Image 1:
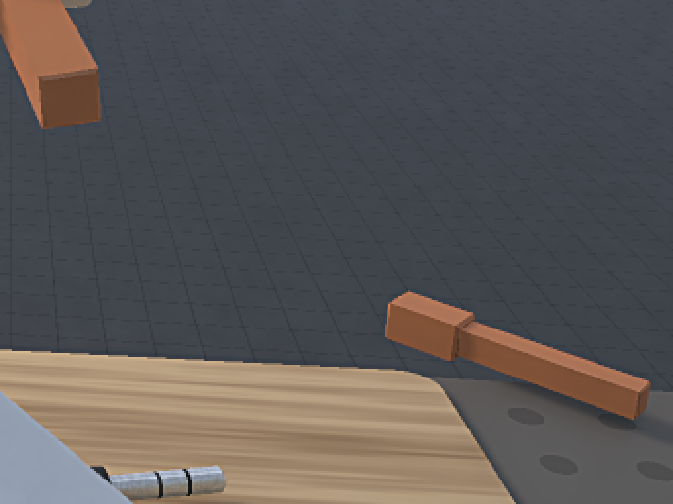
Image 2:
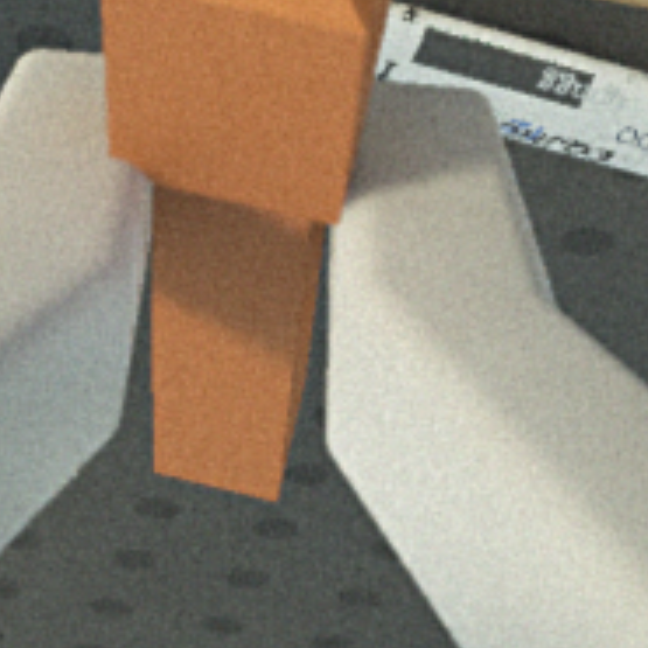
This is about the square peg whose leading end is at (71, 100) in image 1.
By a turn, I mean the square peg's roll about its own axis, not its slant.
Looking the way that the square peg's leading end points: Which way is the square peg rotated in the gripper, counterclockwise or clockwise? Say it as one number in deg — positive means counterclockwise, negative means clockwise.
-9
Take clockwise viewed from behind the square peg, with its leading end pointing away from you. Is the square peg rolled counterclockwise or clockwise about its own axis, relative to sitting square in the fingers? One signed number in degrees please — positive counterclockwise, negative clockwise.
-9
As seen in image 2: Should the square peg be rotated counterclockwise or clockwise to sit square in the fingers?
Counterclockwise
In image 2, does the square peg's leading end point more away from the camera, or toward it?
Away
